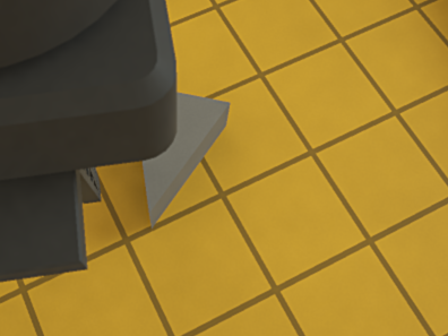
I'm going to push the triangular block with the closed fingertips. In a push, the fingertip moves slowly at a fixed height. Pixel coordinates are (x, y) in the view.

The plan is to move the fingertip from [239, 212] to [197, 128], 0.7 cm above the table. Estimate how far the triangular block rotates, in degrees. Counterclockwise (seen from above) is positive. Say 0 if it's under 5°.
30
